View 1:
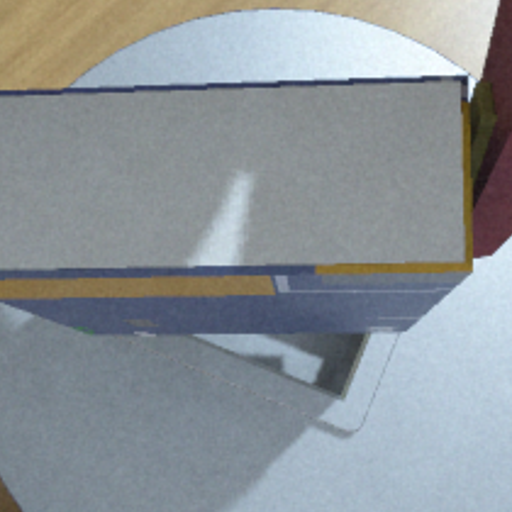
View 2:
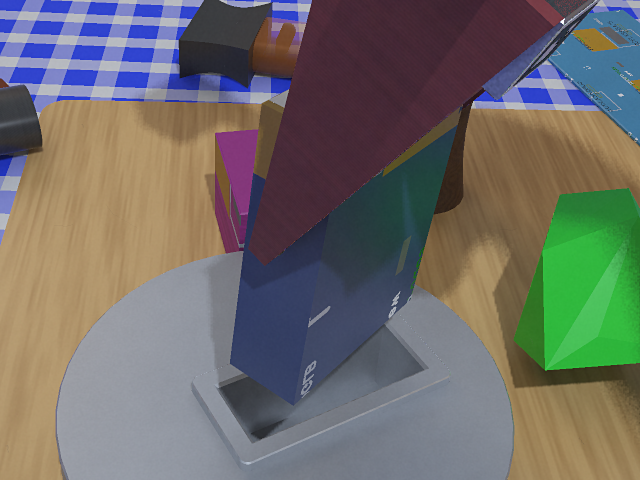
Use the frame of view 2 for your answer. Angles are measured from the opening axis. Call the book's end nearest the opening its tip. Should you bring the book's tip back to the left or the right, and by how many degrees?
The right, 4°
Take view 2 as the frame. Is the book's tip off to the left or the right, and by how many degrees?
The left, 4°
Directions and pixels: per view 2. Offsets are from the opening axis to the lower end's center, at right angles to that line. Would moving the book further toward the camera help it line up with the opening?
No
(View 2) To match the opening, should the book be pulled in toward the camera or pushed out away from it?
Pushed out
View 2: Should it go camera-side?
No.
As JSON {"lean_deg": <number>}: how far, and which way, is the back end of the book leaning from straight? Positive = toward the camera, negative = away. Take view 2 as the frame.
{"lean_deg": -3}
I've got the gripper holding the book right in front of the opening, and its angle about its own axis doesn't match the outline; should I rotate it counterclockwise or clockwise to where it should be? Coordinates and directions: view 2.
Rotate it 23° clockwise.
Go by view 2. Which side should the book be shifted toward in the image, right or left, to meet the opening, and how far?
Right, 1 mm
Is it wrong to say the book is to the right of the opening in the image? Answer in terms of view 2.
Yes
